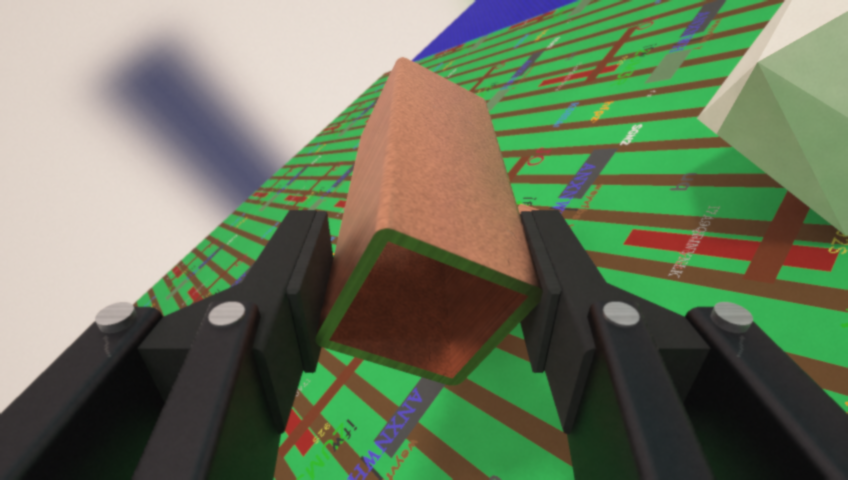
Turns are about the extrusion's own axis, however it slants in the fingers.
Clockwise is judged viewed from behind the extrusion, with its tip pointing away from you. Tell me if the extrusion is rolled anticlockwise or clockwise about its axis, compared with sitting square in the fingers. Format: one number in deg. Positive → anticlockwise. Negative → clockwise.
-27.4
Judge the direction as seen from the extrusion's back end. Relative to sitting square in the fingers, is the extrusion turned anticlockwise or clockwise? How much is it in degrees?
27.4° clockwise
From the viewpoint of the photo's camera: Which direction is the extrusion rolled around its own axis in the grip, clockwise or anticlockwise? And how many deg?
27.4° clockwise
